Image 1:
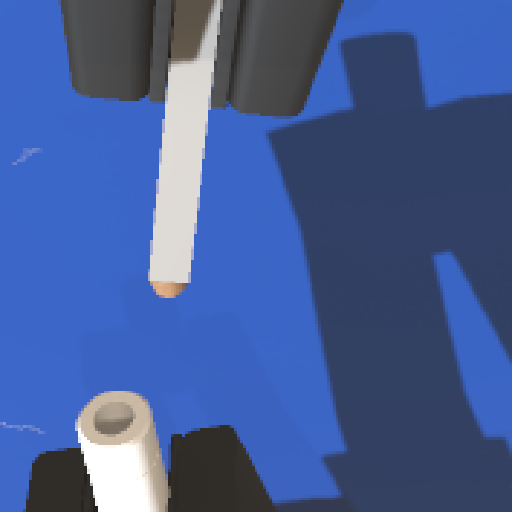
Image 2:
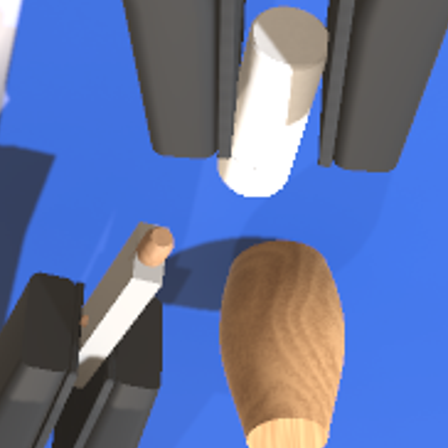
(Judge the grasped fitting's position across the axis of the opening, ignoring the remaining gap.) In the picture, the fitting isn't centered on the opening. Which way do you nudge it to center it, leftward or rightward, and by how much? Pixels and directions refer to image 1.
Leftward, 8.5 mm
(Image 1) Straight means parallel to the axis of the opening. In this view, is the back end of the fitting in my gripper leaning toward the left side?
No
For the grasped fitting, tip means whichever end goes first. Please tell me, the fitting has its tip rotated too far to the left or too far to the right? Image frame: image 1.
Too far to the left.
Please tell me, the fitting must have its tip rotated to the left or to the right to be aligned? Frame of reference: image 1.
To the right.
